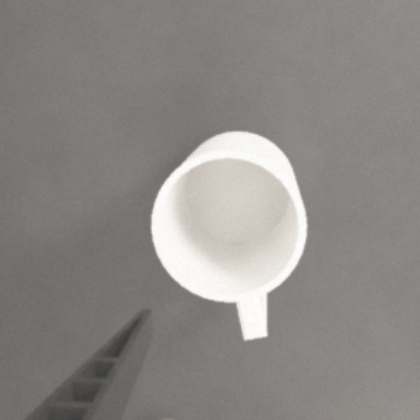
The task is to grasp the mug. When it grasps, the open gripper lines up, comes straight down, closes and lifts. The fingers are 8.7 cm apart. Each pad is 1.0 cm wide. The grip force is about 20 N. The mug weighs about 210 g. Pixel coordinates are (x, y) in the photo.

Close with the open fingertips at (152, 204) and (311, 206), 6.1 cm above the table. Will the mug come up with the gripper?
Yes
